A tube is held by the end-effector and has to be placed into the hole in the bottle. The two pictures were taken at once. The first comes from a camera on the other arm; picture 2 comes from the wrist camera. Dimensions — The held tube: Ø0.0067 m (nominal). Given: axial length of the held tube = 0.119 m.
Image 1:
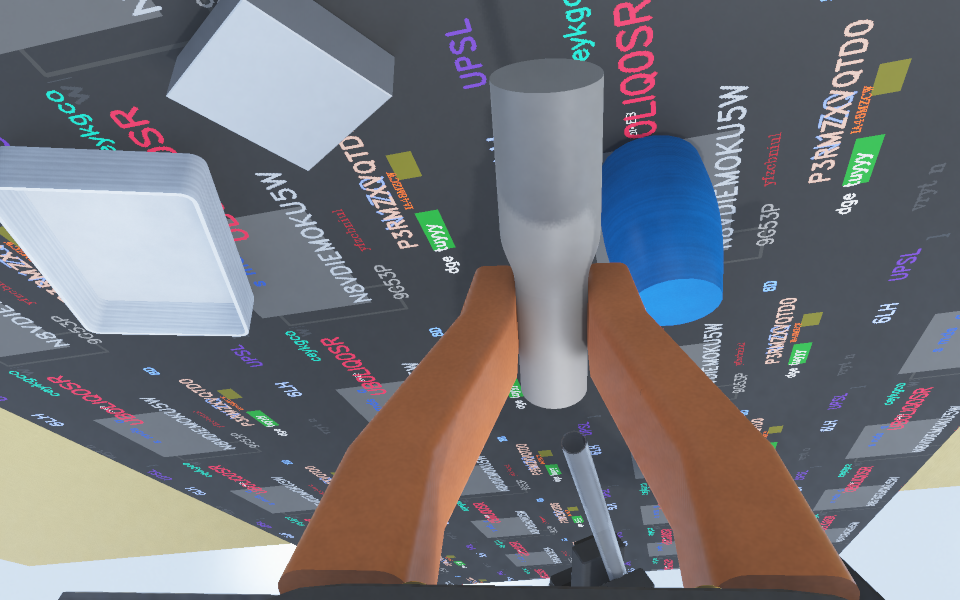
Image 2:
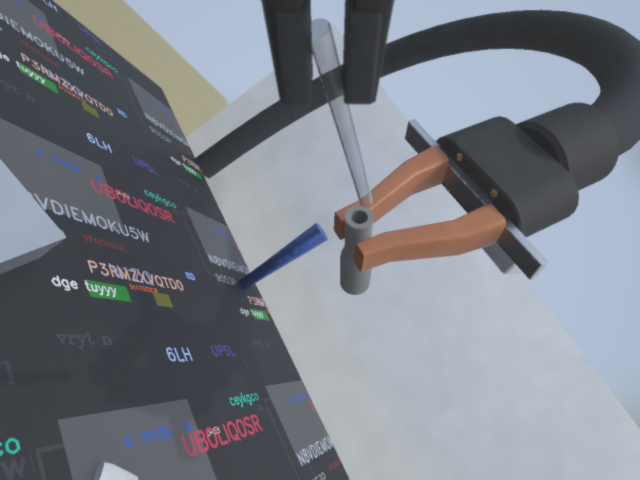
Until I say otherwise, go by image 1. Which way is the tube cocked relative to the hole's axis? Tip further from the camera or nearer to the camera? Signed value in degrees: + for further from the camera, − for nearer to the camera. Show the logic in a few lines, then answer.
Tip at [573, 442]
50 mm back along its center line: [599, 519]
If it were straight, that would be at [574, 563]
The difference has a component of 39.0 px further from the camera
At about 2.79 px/mm, that's 39.0 / 2.79 = 14.0 mm
Its rear end leans asin(14.0 / 50) = 16° that way, so its tip points nearer to the camera
Answer: -16
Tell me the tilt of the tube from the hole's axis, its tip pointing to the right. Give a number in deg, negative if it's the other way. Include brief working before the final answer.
Tip at [573, 442]
50 mm back along its center line: [599, 519]
If it were straight, that would be at [574, 563]
The difference has a component of 26.7 px to the right
At about 3.35 px/mm, that's 26.7 / 3.35 = 8.0 mm
Its rear end leans asin(8.0 / 50) = 9° that way, so its tip points to the left
Answer: -9
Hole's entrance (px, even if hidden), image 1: [553, 386]
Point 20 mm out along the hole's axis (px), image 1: [555, 445]
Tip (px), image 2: [366, 201]
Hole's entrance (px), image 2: [359, 217]
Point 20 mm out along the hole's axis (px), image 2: [361, 193]
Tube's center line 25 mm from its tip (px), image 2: [360, 181]
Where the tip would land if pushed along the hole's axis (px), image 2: [364, 222]
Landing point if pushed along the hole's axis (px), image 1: [573, 386]
